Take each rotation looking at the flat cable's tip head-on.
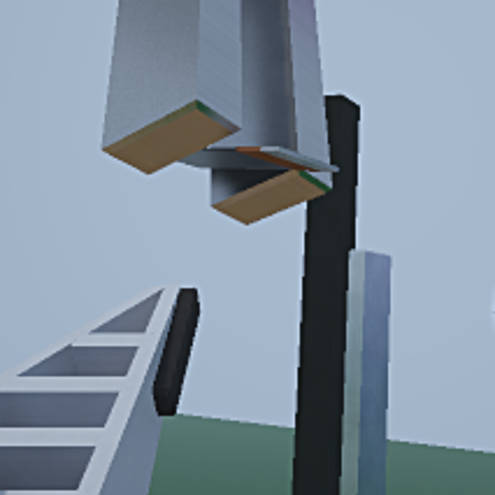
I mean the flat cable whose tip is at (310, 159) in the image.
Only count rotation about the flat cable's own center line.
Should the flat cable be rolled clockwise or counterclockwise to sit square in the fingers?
clockwise

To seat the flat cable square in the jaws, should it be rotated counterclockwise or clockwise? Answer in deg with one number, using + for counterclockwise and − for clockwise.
-11
